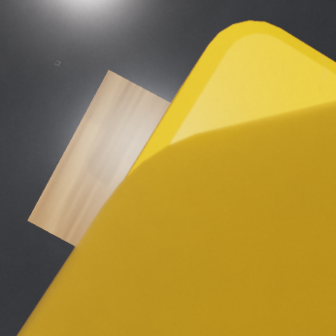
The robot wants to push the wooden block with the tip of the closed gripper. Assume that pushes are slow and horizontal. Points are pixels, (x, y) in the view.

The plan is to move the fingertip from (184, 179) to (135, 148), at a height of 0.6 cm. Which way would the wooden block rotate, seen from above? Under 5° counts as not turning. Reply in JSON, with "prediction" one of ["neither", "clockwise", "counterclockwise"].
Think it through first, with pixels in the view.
In the view, it goes mostly left.
The center of mass is at (107, 163).
The push's line passes above the center of mass.
Pushing left, above the center of mass, turns it counterclockwise.
Answer: {"prediction": "counterclockwise"}
